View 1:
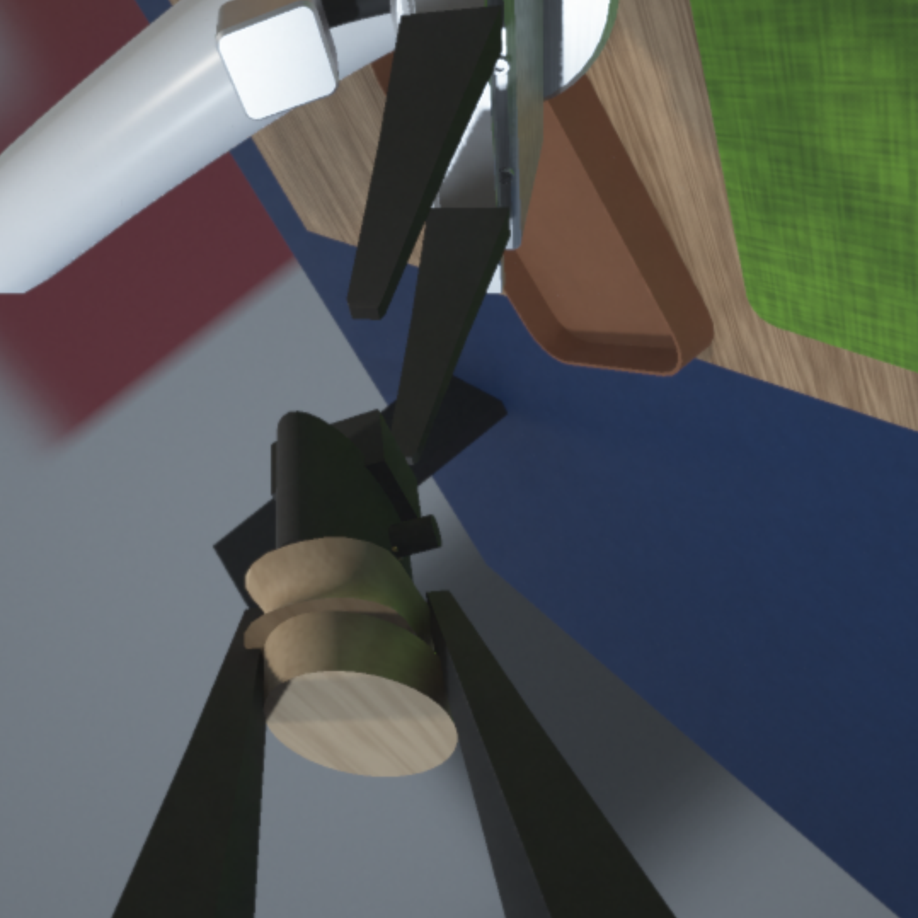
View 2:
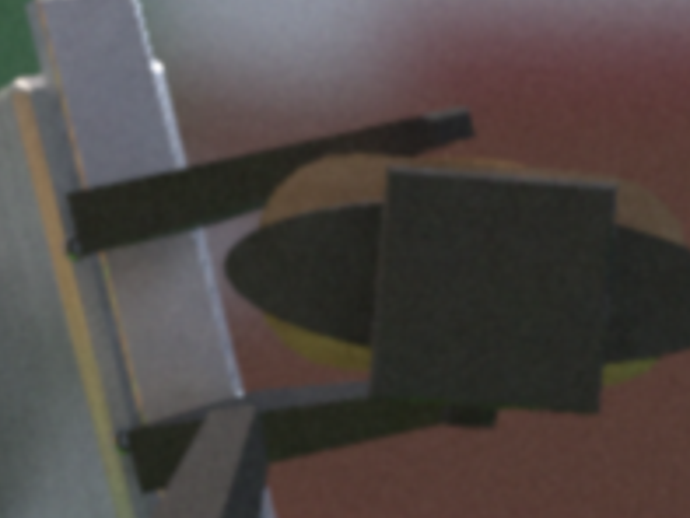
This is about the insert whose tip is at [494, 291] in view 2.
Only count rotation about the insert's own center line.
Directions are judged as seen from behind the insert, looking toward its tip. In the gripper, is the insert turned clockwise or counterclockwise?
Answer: counterclockwise
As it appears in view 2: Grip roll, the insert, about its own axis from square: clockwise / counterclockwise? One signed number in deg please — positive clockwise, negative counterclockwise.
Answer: 19
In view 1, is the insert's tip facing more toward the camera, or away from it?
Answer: away
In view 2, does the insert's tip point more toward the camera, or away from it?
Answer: toward
